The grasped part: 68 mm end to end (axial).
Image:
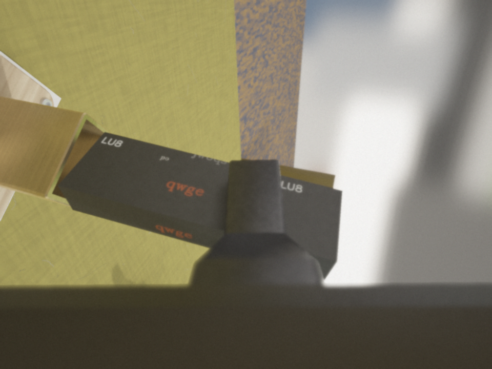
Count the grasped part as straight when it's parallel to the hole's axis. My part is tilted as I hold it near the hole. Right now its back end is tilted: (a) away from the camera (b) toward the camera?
a
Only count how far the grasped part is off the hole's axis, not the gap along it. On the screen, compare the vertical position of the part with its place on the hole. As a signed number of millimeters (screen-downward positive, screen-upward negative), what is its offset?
+1.4 mm
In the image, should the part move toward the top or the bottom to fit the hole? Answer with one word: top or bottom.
top
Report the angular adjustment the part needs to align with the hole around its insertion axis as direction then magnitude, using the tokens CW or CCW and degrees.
CCW 25
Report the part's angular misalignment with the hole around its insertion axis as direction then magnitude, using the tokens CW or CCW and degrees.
CW 25
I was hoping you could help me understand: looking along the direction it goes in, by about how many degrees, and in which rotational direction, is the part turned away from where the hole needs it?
25° clockwise
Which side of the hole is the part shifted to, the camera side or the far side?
The camera side, 5.3 mm.
